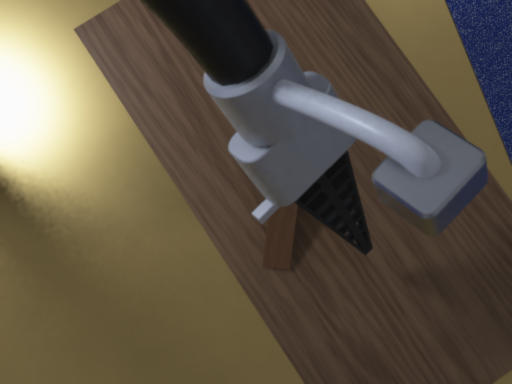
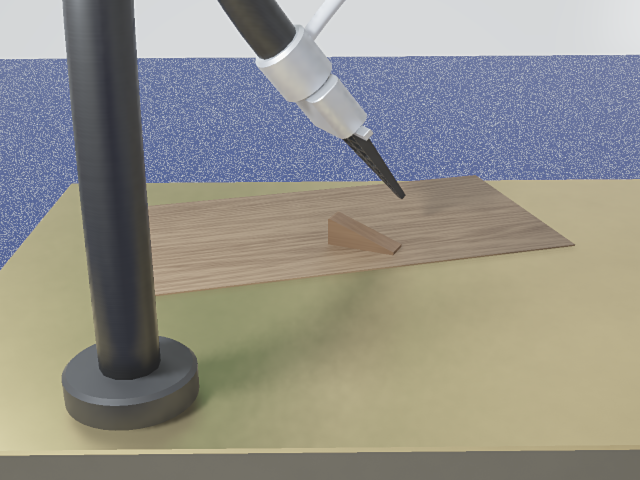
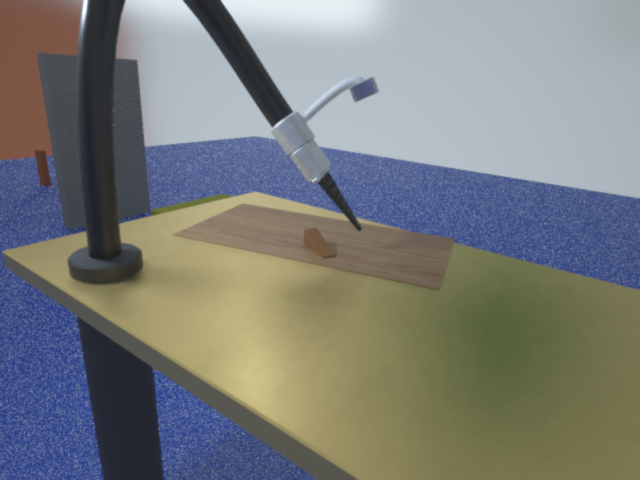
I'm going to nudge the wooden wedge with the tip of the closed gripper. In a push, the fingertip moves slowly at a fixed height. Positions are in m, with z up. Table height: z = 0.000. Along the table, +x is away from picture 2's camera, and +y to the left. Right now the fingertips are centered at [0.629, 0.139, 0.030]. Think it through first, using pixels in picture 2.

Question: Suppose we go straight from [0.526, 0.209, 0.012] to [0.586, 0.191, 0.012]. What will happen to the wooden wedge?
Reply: Center of mass: [356, 235]
Path: [333, 254] to [350, 229]
Looking along the push, its line passes 0.007 m left of the center of mass.
Pushing on the left turns it clockwise.
Answer: It slides, and turns clockwise by about 30° (seen from above).
